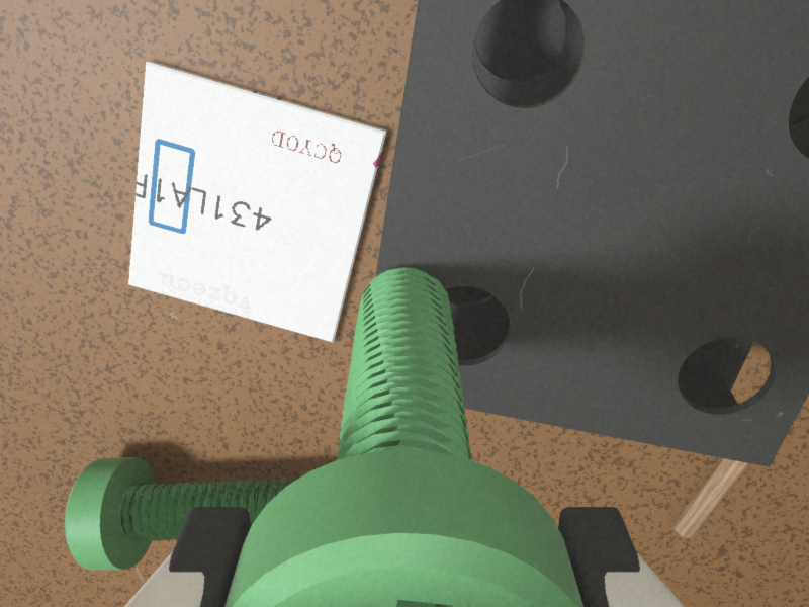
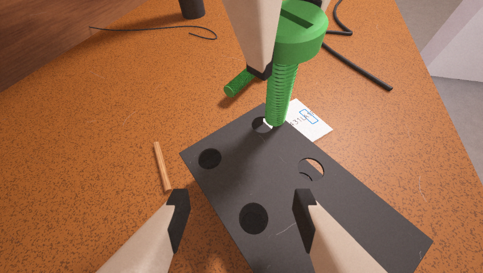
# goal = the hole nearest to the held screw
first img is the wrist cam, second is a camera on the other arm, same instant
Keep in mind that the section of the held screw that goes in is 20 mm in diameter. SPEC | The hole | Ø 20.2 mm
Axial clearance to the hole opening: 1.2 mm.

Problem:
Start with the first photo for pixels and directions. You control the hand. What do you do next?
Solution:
Tilt the held screw's tail end 6° left and 4° away from the camera, pivoting on its tip. Move the held screw 13.6 mm right and 3.6 mm away from the camera. Then guide it straight in.
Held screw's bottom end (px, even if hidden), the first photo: [404, 307]
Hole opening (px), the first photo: [464, 327]
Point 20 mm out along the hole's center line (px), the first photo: [461, 377]
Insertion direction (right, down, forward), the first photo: [0.10, -0.46, 0.88]
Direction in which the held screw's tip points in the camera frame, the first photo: [0.00, -0.41, 0.91]
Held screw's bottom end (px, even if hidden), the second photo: [274, 118]
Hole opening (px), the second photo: [262, 124]
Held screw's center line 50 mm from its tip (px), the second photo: [281, 78]
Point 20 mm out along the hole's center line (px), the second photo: [263, 109]
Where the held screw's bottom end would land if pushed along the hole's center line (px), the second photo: [274, 119]
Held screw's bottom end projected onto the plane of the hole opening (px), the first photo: [405, 304]
